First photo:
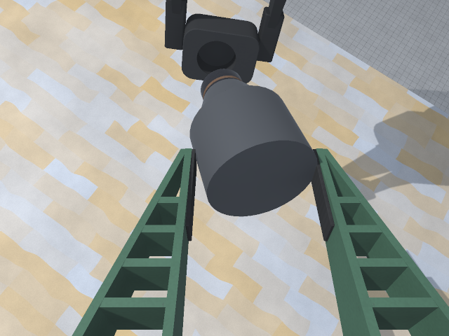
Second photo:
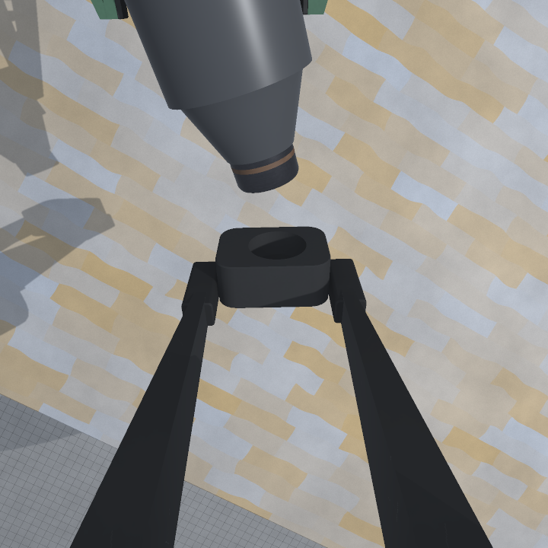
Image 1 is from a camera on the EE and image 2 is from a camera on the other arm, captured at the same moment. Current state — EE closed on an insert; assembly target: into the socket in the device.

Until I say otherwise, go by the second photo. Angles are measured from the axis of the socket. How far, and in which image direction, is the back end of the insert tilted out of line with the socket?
15° to the left
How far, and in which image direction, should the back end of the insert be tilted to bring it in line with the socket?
15° to the right
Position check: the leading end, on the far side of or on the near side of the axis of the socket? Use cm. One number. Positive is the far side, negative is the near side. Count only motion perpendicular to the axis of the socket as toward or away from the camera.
-0.08
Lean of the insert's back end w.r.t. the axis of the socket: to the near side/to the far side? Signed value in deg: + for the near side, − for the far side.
2
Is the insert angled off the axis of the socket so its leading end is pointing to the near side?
no
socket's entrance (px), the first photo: (216, 59)
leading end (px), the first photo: (220, 86)
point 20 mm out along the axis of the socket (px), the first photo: (215, 82)
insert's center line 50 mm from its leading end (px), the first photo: (254, 164)
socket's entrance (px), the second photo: (277, 244)
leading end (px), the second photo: (268, 178)
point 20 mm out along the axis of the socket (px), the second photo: (276, 189)
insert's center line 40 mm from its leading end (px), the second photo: (225, 38)
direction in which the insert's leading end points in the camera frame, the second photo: [0.27, 0.79, 0.55]
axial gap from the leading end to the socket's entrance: 2.41 cm
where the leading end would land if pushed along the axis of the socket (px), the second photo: (270, 245)
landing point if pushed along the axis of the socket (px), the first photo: (221, 58)
